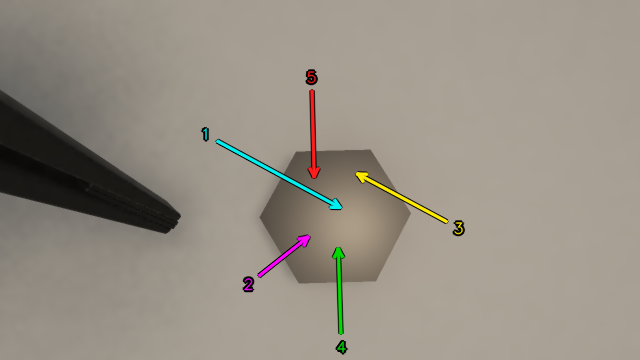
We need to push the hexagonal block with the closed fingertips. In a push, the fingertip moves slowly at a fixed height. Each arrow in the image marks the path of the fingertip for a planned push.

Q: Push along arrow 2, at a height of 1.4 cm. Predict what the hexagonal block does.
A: It slides along with almost no turn.

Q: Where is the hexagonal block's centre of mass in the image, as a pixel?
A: (334, 216)
